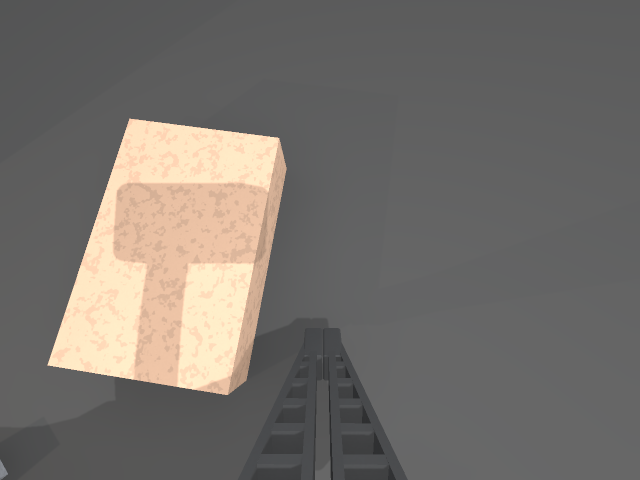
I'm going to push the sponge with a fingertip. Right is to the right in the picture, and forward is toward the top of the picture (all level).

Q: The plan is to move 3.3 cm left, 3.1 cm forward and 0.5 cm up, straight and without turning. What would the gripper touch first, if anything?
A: The sponge

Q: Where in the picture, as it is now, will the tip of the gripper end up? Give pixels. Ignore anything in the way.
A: (250, 267)

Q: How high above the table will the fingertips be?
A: 1.8 cm
